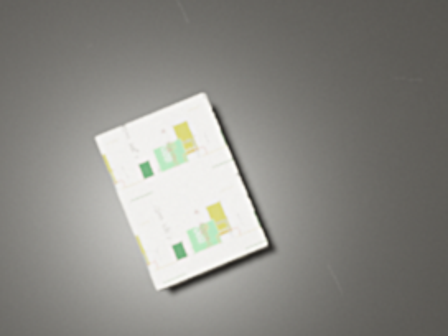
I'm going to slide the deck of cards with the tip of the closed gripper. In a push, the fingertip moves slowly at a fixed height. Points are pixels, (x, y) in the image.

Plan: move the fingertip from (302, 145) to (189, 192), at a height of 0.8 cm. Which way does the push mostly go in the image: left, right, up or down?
left

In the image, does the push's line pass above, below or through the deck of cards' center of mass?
Through it

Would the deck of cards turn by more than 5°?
No
